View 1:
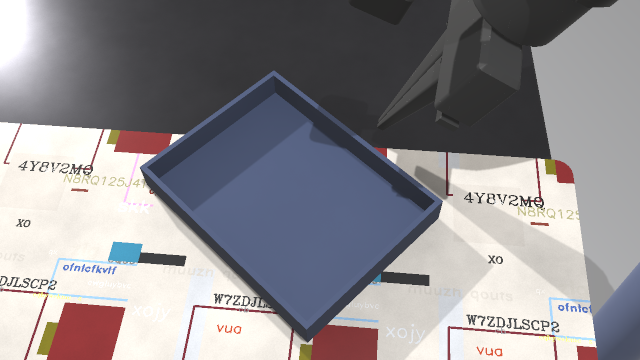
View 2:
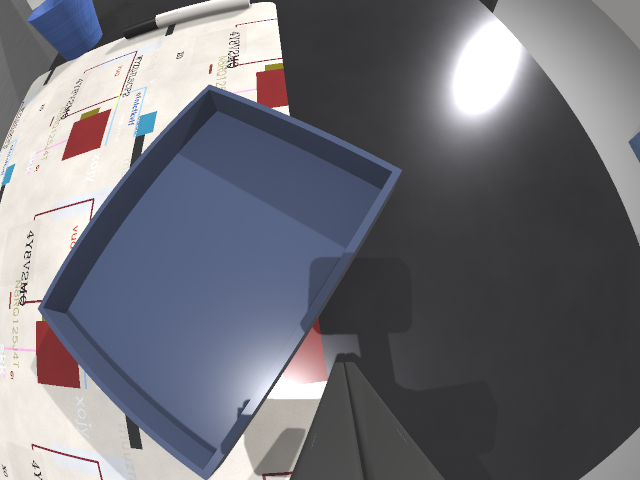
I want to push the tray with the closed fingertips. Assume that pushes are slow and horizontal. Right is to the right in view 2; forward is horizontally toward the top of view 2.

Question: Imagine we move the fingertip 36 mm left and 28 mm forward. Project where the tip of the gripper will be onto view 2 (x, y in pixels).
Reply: (262, 302)

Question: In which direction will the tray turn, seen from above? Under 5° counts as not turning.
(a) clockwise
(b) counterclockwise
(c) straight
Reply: c

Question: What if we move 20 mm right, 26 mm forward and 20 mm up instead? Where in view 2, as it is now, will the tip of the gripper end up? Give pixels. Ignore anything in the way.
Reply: (397, 301)

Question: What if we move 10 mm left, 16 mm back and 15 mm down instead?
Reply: (321, 397)
